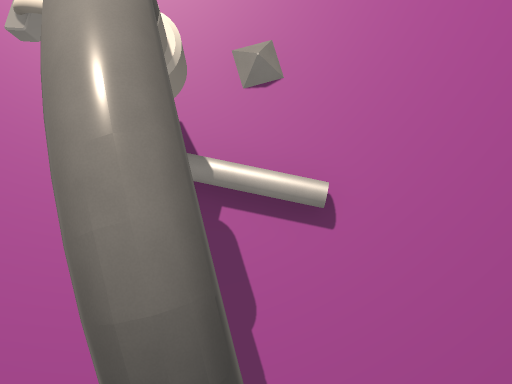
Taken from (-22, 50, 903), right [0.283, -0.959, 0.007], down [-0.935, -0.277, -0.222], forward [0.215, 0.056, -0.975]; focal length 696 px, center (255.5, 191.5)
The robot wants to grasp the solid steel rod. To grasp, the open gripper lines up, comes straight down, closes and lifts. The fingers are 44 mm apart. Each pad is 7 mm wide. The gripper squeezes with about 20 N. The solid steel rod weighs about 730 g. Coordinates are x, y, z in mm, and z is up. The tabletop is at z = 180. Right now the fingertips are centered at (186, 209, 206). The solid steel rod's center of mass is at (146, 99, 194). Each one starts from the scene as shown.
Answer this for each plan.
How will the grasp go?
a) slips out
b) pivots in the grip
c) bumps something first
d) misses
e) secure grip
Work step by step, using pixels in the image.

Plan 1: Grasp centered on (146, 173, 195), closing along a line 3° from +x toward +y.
Open fingertips: (179, 179) and (189, 140)
Their height above the table: 15 mm
Way in: clear.
The fingers overlap it by 13 mm from their tips.
Width at the pads: 27 mm
Once gripped, the pads press on it about 5° from head-on.
Weight: about 730 g
Center of mass: (252, 179), 75 mm horizontally from the middle of where it's gripped
That's more twist than the pads can resist.
Answer: b

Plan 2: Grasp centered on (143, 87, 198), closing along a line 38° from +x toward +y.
Open fingertips: (255, 165) and (270, 203)
Their height above the table: 18 mm
Way in: clear.
The fingers overlap it by 10 mm from their tips.
They meet a corner or a slope.
That's too steep for friction to hold.
Answer: a
